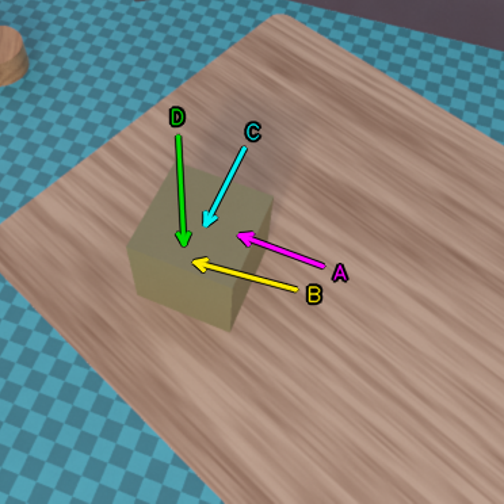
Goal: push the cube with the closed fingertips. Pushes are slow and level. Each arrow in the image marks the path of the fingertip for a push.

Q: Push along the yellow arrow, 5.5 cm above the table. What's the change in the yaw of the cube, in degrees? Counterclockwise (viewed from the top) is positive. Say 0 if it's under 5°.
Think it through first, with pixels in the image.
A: The push goes from (295, 289) to (194, 262).
In the image, it goes mostly left.
The center of mass is at (202, 247). Projected to the push's height, it's at (202, 226).
The push's line passes below the center of mass.
Pushing left, below the center of mass, turns it clockwise.
Answer: -39
